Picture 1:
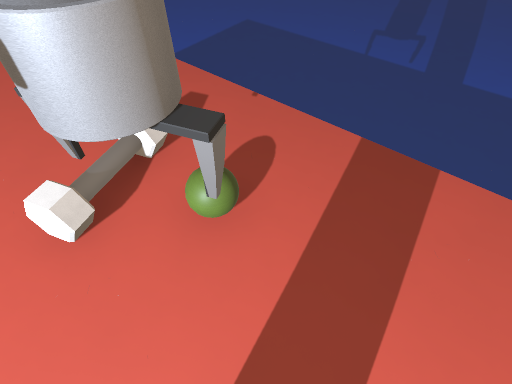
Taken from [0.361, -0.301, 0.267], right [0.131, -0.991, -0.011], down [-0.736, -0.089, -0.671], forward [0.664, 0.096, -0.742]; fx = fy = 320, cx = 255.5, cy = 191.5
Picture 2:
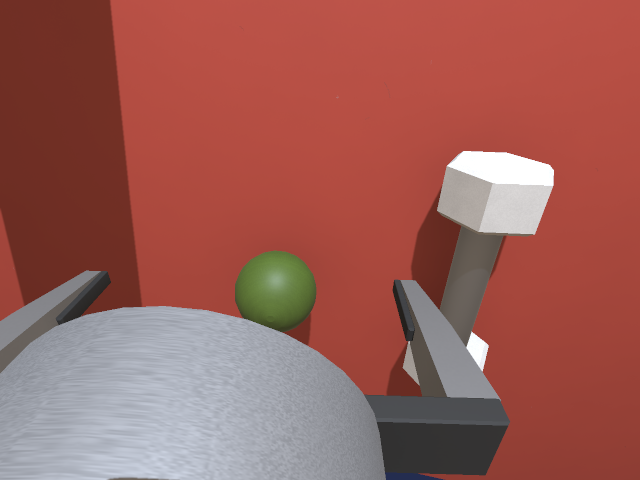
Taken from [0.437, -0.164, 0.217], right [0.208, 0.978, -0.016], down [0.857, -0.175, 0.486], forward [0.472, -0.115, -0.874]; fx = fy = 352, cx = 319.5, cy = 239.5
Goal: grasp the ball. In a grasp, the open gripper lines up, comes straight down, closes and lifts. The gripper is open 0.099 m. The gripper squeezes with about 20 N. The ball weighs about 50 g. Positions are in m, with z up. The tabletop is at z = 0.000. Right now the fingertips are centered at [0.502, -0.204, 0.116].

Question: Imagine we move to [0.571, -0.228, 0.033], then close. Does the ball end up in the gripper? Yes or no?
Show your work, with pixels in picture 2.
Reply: Open fingertips: [196, 294] and [347, 298]
Their height above the table: 0.033 m
Way in: clear.
The fingers overlap it by 0.021 m from their tips.
Width at the pads: 0.051 m
Once gripped, the pads press on it about 10° from head-on.
Weight: about 50 g
Center of mass: [276, 291], 0.002 m horizontally from the middle of where it's gripped
The pads can hold that.
Answer: Yes

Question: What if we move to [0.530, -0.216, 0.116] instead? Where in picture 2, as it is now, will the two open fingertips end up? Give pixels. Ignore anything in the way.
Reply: [116, 339] and [369, 346]

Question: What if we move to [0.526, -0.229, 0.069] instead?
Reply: [137, 267] and [332, 273]
